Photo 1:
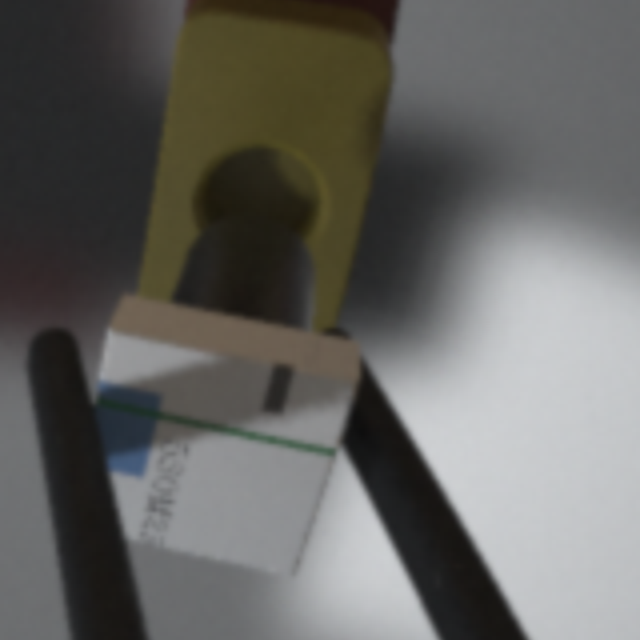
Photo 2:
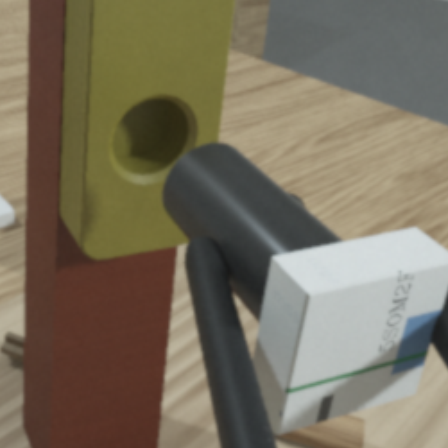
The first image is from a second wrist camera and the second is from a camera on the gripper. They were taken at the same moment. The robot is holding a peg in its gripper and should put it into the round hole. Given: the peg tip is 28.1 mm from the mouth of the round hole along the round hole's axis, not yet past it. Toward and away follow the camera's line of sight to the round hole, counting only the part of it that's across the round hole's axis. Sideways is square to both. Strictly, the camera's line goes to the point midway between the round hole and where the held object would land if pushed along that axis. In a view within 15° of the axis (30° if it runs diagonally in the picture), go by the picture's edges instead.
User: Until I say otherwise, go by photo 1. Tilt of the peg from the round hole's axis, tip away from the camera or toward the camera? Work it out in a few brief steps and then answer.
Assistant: If it were straight, the peg would be seen about 28° from end-on
It's seen about 25° from end-on
Its back end leans 28 - 25 = 3° toward the camera, so its tip points away from the camera
So: Away
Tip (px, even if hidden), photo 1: (249, 273)
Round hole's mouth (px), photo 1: (261, 206)
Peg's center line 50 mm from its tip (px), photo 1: (218, 414)
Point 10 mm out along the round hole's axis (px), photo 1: (257, 227)
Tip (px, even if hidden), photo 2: (201, 181)
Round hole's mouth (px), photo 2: (154, 140)
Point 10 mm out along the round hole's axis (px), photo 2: (169, 154)
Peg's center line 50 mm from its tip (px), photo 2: (324, 305)
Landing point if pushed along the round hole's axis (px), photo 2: (154, 136)
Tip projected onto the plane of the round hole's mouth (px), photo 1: (259, 211)
